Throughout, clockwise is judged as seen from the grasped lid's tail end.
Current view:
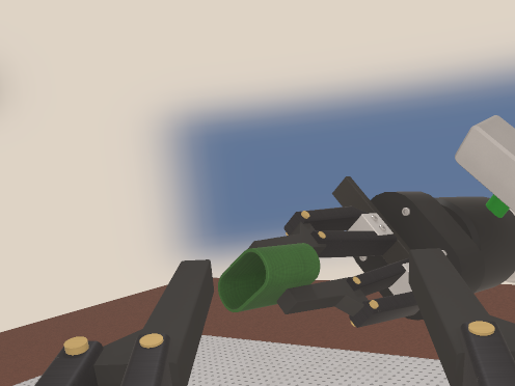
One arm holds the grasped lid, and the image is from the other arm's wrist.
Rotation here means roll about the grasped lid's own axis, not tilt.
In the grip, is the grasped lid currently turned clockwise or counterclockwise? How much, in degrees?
7° counterclockwise
